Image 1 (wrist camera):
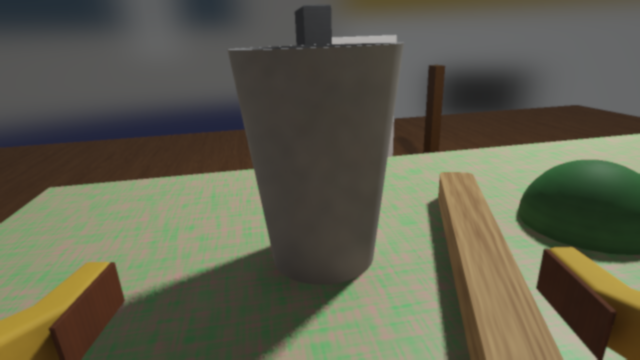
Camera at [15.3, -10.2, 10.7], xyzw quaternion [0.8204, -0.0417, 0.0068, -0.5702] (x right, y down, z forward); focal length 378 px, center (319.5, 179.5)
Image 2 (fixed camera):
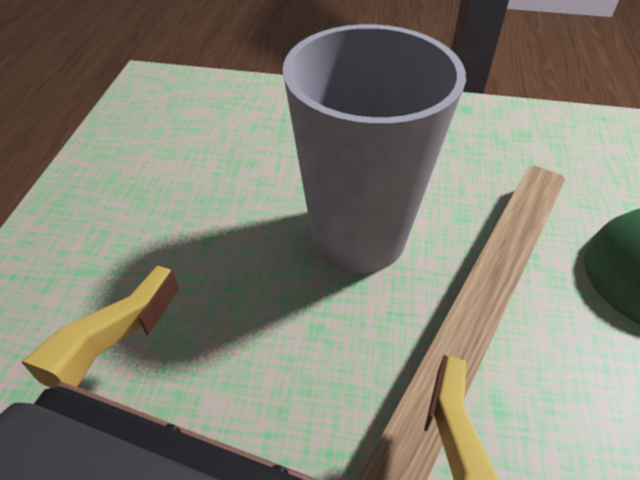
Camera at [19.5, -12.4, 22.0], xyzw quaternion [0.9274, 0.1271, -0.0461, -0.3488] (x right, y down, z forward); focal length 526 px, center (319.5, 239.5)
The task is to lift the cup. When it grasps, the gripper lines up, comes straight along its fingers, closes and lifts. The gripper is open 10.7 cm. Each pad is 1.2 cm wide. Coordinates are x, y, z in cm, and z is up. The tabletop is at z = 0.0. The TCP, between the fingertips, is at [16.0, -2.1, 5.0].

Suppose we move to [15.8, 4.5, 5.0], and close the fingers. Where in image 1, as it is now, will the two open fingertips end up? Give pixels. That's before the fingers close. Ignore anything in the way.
[181, 187] and [437, 178]

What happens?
It slips out as the fingers close.
